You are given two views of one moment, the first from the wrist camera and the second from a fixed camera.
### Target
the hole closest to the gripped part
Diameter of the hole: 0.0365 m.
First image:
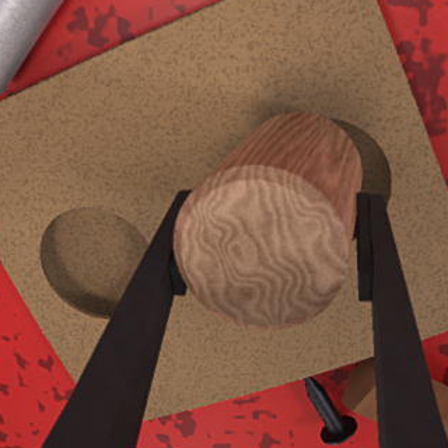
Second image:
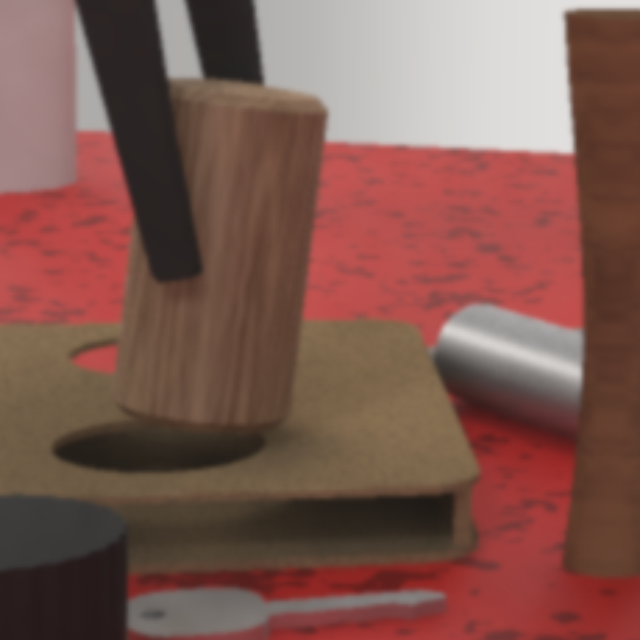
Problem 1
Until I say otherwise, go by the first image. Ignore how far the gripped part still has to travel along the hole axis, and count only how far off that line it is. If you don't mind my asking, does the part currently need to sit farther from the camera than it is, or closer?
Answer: farther

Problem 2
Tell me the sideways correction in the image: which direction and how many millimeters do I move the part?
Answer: Right, 6 mm

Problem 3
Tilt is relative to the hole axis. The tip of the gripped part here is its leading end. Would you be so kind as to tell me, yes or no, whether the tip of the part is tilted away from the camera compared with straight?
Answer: Yes

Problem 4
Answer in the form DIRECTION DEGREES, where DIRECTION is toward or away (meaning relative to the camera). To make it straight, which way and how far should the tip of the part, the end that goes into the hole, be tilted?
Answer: toward 4.8

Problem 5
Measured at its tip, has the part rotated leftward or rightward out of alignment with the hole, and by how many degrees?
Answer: Rightward, 5.1°
